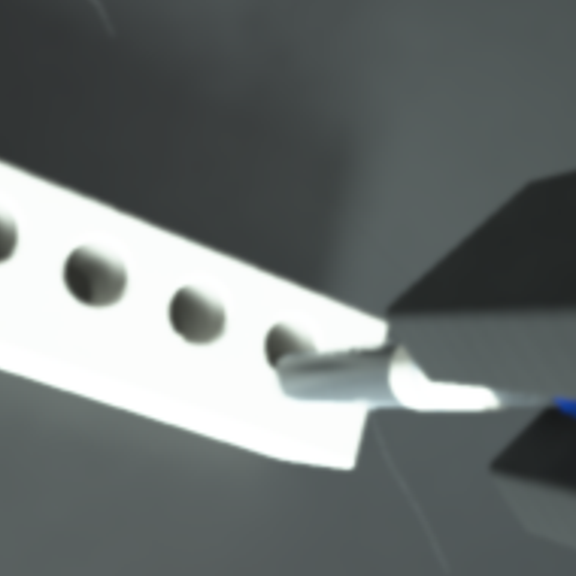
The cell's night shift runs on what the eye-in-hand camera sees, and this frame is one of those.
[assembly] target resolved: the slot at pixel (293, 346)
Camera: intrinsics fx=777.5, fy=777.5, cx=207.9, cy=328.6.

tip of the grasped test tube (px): (293, 380)
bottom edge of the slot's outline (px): (296, 377)
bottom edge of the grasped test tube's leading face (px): (295, 404)
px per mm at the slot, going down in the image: 5.5
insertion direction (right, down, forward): [-0.38, 0.08, 0.92]
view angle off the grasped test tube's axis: 31.8°
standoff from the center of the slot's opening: 16 mm
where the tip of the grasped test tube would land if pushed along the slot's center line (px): (249, 382)
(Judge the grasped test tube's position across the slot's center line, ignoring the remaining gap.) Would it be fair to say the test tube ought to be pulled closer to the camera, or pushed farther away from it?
pushed
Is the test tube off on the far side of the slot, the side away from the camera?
No
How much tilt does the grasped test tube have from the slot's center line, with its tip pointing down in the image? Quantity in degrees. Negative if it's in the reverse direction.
0.3
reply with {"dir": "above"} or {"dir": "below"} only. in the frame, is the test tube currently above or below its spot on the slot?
{"dir": "below"}
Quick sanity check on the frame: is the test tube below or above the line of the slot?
Below
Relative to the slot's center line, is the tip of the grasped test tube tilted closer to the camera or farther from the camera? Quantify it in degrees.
3.0° closer
